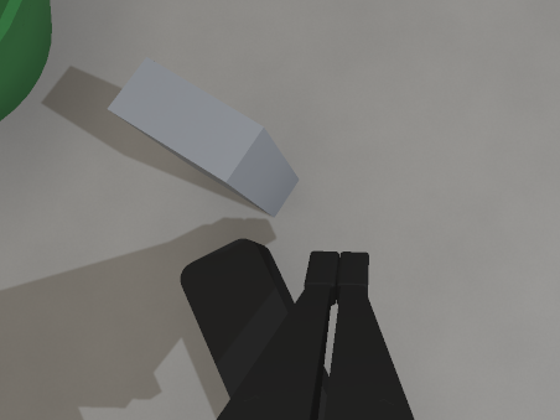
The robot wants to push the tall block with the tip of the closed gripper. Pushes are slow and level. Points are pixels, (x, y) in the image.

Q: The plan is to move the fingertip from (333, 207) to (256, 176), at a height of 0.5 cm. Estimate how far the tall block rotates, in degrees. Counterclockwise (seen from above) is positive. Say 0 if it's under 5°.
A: 0
